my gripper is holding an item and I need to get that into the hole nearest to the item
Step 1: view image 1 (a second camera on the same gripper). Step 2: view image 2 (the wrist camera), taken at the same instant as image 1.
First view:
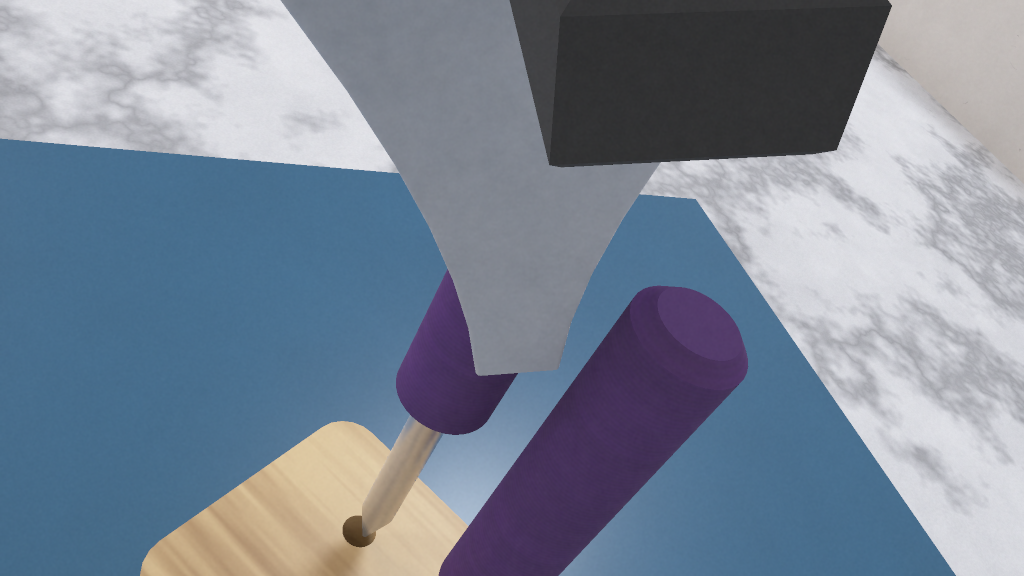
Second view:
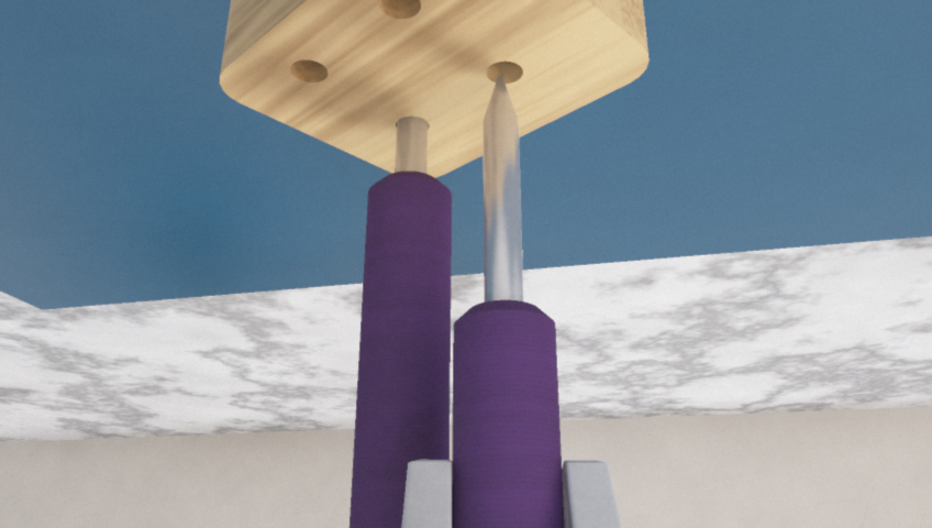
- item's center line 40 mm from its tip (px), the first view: [445, 391]
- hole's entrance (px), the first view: [359, 531]
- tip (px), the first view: [364, 534]
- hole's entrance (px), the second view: [504, 72]
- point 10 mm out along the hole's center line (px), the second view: [505, 129]
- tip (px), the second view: [500, 77]
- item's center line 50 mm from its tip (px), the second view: [505, 399]
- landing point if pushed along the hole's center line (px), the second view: [500, 76]
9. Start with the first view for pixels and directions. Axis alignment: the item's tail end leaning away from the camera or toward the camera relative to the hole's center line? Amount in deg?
0.0 degrees
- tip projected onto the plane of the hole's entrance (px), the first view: [364, 535]
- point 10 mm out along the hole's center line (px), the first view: [376, 500]
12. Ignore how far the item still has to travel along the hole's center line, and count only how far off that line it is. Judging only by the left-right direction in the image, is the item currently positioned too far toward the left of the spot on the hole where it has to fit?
No
